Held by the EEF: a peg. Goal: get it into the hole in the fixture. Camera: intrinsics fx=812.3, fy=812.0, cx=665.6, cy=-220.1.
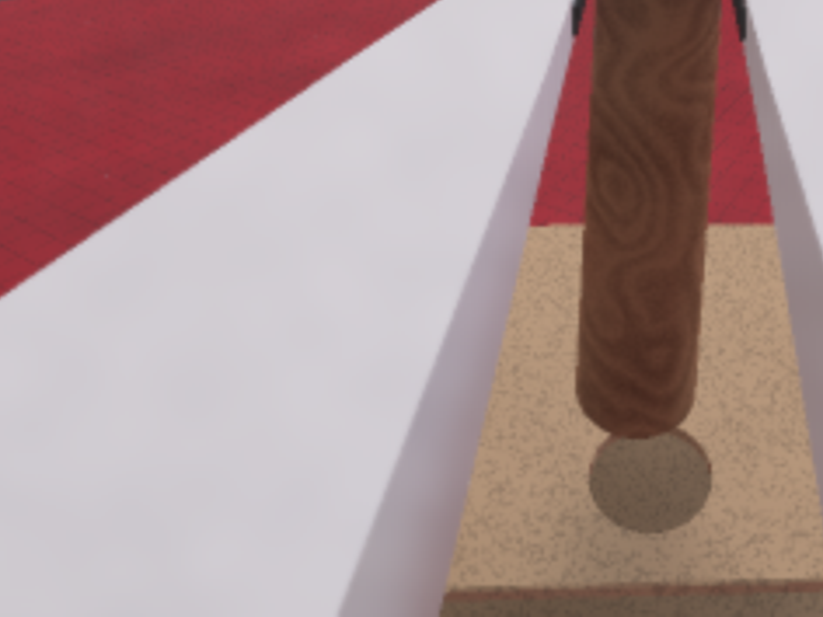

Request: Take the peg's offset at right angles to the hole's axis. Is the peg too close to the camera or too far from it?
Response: Too close
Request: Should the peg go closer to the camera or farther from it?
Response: Farther
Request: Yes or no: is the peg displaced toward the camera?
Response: Yes
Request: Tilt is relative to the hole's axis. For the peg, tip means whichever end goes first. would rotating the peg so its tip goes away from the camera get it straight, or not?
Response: no
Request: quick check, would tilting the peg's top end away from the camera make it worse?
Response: no
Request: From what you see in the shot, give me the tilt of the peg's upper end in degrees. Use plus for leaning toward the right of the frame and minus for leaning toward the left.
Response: 2.3°
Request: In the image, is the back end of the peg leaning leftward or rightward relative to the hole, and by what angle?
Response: Rightward, 2.3°
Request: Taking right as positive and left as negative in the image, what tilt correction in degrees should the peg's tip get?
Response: 2.3°
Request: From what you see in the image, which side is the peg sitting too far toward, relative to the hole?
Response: The left
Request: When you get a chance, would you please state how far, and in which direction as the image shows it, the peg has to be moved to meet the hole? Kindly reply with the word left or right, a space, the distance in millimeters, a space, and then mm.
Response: right 3 mm
